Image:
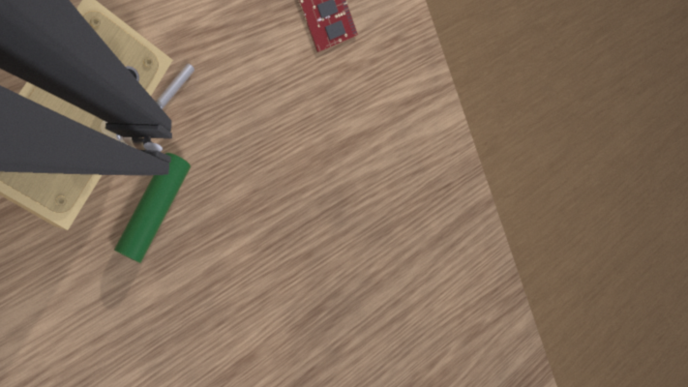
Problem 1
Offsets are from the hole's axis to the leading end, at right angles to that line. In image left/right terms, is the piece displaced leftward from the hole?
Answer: Yes

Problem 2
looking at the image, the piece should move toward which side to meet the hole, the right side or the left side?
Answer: the right side

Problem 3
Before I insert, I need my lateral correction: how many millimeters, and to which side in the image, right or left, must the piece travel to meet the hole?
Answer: 9 mm, right

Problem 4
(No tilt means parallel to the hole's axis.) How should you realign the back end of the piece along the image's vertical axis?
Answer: Tilt it up

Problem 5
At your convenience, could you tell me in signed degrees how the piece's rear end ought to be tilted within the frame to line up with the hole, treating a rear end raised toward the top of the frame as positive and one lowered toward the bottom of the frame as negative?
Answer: +13°

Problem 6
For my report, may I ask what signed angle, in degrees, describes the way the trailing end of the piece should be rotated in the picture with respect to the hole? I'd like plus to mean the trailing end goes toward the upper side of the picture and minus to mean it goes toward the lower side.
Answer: +13°

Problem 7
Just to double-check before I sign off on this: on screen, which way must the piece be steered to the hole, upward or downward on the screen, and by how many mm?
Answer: Upward, 21 mm

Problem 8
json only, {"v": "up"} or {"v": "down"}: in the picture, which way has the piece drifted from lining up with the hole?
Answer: {"v": "down"}

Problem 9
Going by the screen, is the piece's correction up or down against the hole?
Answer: The correction is up on the screen.
